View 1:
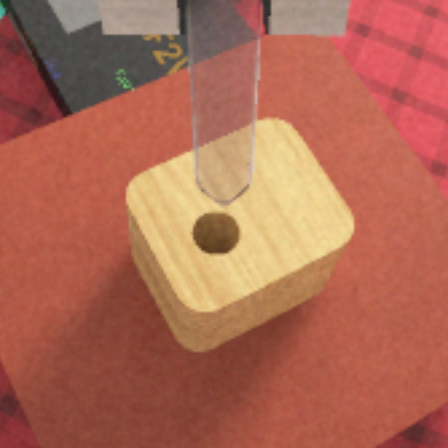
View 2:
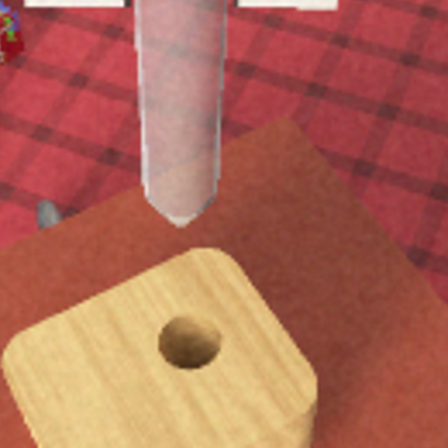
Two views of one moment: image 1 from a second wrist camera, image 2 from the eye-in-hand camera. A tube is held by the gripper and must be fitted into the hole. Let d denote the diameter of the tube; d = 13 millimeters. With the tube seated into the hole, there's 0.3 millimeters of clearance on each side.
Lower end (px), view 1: x=223, y=201
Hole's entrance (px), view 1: x=216, y=233
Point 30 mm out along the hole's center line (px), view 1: x=223, y=186
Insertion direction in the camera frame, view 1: [-0.06, 0.55, 0.83]
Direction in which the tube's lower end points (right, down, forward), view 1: [0.01, 0.62, 0.78]
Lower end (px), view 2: x=180, y=218
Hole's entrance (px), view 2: x=190, y=341
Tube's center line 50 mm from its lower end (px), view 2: x=181, y=46
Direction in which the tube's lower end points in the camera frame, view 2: [0.01, 0.62, 0.78]
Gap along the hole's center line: 36 mm
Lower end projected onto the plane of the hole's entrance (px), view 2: x=190, y=313
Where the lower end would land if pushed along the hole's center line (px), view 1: x=215, y=255
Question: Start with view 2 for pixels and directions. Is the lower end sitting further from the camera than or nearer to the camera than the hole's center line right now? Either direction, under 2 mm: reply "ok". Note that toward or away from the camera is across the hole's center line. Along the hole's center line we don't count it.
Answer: Further
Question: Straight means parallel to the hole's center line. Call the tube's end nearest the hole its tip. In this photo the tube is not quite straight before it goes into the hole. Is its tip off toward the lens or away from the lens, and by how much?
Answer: Away from the lens, 5°
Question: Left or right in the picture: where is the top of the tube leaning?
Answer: Right
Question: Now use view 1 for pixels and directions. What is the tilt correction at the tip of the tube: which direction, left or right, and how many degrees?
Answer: Left, 4°
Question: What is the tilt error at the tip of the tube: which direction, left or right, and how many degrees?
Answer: Right, 4°
